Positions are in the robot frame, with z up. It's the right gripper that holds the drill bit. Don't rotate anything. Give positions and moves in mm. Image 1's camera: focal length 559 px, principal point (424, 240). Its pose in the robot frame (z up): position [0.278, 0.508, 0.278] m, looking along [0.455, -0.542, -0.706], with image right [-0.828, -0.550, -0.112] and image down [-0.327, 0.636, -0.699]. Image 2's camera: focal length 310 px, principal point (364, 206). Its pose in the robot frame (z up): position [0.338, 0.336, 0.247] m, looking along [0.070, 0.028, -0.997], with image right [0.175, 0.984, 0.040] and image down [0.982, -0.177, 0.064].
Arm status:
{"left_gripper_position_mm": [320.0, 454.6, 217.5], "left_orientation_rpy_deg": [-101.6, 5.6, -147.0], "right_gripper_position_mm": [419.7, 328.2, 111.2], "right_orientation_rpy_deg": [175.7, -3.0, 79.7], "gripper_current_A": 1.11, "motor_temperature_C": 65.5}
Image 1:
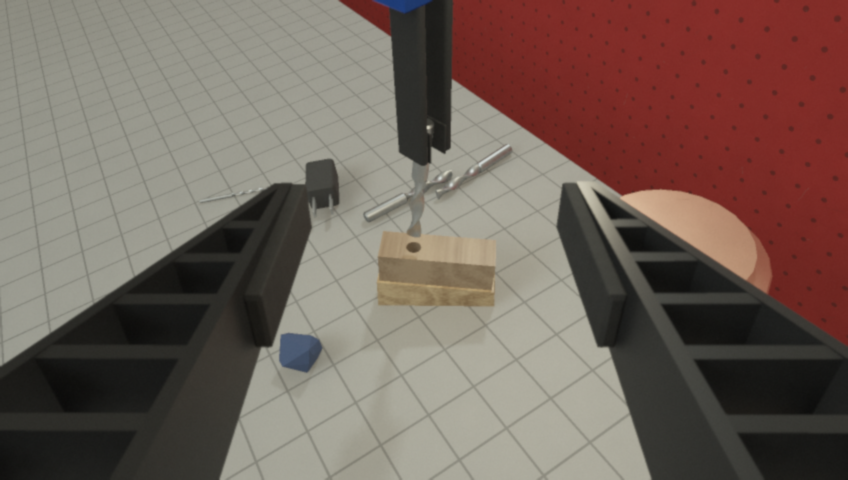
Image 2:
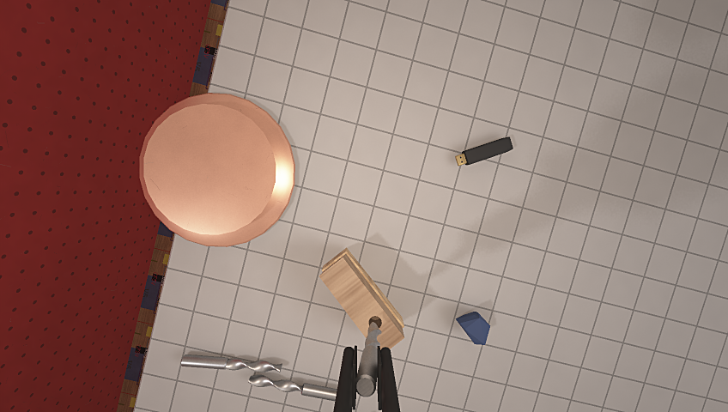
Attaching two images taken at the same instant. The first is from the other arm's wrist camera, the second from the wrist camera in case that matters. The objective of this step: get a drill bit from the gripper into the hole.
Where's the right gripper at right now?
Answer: [419.7, 328.2, 111.2]
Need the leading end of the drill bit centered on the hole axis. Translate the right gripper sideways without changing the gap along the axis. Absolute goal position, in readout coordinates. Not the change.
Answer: [419.7, 328.1, 111.2]
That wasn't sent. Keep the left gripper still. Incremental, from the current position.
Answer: [0.0, 0.0, 0.0]
